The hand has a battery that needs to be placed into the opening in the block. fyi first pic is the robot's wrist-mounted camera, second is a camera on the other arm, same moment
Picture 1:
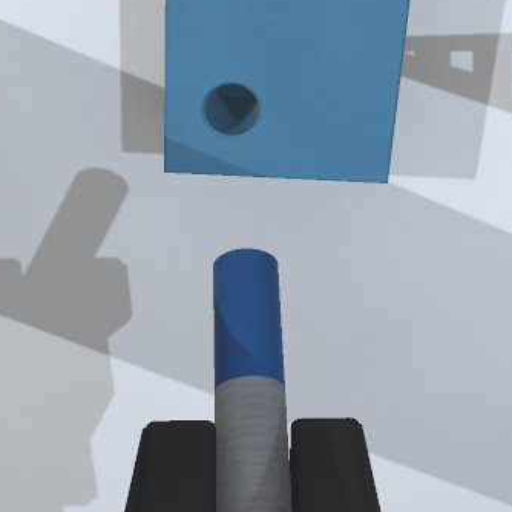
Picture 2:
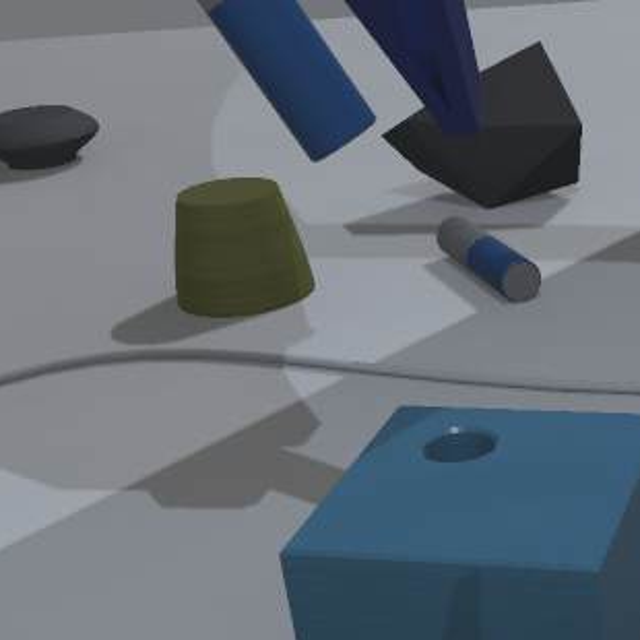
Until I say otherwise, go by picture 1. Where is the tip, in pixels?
[245, 264]

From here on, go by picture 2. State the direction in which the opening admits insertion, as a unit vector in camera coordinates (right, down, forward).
[0.05, 0.88, 0.47]

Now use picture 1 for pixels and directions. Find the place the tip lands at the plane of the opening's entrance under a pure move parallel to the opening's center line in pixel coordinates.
[247, 154]

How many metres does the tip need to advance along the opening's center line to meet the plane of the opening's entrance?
0.0460 m

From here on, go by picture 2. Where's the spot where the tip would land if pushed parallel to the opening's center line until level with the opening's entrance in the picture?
[391, 451]

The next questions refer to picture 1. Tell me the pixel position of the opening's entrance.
[232, 111]

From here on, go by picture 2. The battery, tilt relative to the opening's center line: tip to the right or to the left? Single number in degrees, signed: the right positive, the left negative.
28

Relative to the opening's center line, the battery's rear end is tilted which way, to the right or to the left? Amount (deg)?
28 deg left

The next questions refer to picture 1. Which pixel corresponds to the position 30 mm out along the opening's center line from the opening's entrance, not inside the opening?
[228, 171]

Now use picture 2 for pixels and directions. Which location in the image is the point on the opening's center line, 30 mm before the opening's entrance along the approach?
[434, 250]

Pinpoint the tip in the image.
[345, 141]

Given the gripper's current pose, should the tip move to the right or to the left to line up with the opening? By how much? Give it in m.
0.0098 m right

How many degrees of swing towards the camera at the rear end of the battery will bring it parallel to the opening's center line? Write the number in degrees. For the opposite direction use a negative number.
8

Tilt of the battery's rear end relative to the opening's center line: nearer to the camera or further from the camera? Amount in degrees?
8 deg further

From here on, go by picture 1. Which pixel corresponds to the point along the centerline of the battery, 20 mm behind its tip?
[249, 376]

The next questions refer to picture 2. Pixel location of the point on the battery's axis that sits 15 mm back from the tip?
[276, 42]

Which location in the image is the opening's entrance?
[458, 444]

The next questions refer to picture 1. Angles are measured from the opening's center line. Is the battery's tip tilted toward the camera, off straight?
Yes.

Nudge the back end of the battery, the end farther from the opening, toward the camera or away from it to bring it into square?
Toward the camera

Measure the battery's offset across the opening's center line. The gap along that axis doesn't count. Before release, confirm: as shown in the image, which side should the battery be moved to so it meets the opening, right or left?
Left
